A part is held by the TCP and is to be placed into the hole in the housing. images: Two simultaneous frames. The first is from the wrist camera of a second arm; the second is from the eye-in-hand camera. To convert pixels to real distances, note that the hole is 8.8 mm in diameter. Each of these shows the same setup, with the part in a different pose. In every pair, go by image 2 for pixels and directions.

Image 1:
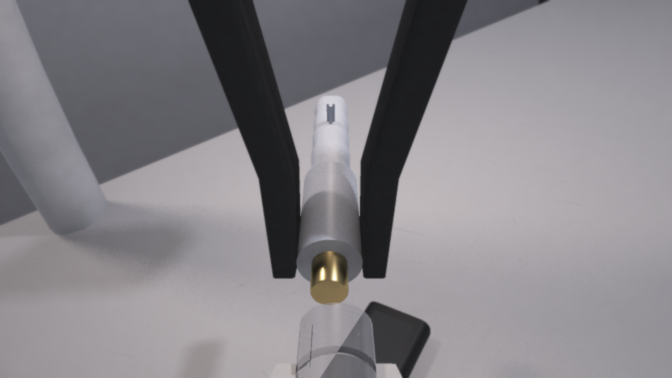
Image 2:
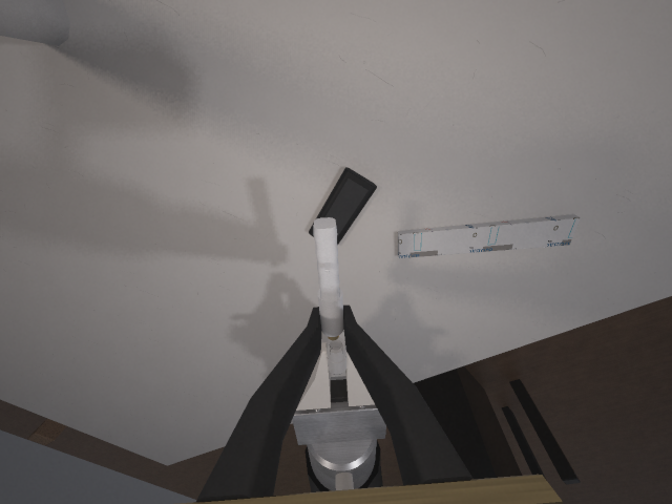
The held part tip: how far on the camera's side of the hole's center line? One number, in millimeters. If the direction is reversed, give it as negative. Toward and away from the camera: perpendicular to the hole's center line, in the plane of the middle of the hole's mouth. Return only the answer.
0.0
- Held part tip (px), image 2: (333, 335)
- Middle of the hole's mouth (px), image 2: (335, 344)
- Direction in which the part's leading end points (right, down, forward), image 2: [0.04, 0.84, 0.54]
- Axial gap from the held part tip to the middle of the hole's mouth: 8.6 mm

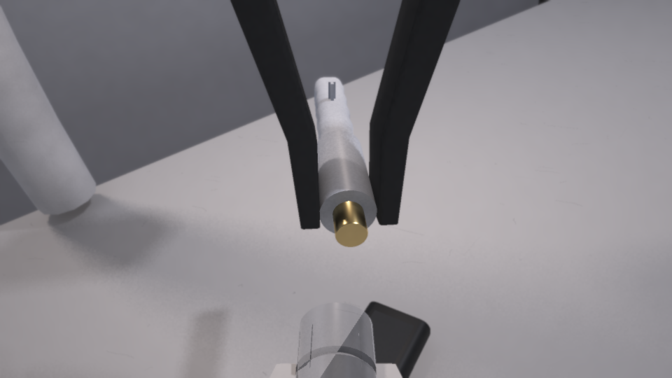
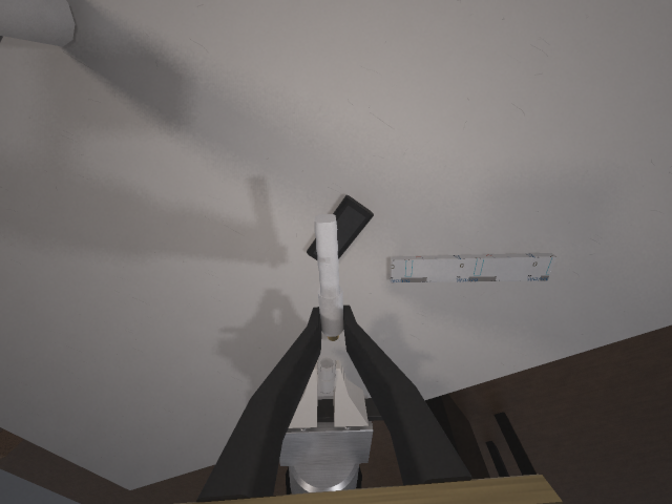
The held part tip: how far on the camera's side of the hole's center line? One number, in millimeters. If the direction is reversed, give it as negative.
1.3
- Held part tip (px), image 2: (333, 336)
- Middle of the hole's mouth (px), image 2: (326, 362)
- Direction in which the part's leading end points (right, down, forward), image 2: [0.04, 0.88, 0.48]
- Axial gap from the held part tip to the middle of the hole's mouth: 25.3 mm

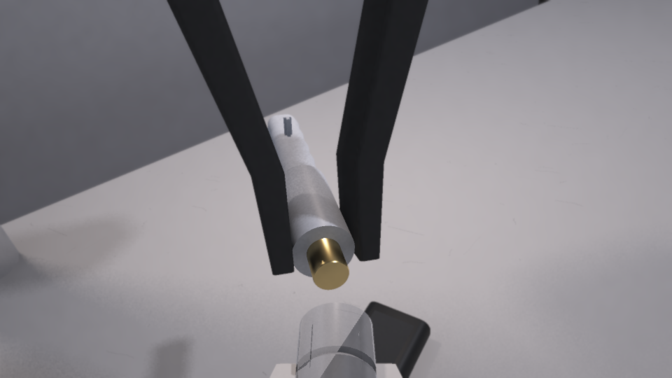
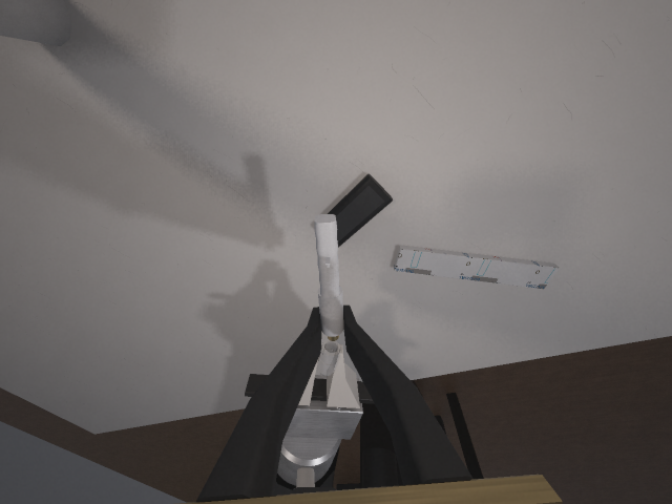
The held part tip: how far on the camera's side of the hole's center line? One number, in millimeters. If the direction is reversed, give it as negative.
1.5
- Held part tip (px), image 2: (333, 336)
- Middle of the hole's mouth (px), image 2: (331, 347)
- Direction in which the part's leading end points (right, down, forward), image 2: [0.04, 0.88, 0.48]
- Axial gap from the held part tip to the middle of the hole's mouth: 12.1 mm
